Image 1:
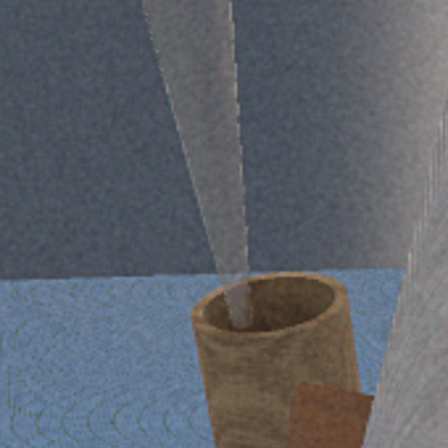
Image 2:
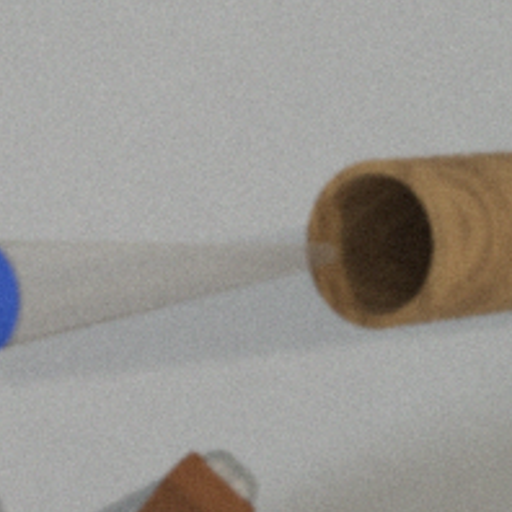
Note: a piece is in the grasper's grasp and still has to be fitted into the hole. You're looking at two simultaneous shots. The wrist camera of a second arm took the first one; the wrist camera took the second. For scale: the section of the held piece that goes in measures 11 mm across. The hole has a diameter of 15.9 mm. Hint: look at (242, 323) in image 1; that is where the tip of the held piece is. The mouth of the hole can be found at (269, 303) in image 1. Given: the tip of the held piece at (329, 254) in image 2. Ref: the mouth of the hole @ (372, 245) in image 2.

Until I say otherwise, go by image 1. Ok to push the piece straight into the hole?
No. Shift the piece 3.5 mm right and 4.8 mm away from the camera. Then guide it straight in.
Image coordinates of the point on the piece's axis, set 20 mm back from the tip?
(214, 162)
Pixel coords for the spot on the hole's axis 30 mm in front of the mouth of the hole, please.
(229, 59)
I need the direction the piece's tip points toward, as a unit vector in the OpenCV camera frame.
[0.11, 0.90, 0.42]
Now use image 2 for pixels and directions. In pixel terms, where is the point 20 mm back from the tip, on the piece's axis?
(196, 270)
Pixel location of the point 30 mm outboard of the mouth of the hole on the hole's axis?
(167, 265)
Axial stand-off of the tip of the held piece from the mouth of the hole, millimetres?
0.2 mm
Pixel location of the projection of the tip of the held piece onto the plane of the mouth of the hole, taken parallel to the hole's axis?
(330, 254)
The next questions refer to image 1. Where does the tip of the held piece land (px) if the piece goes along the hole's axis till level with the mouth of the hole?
(242, 324)
